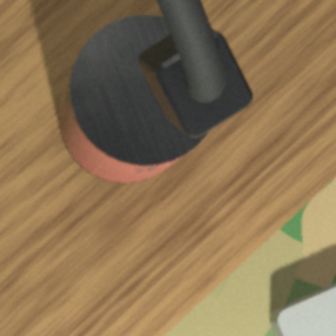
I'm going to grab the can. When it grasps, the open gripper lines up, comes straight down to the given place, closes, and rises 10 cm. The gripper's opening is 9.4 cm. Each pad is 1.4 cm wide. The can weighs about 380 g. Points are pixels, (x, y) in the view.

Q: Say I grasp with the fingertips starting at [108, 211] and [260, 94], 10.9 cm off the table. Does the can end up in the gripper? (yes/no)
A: no
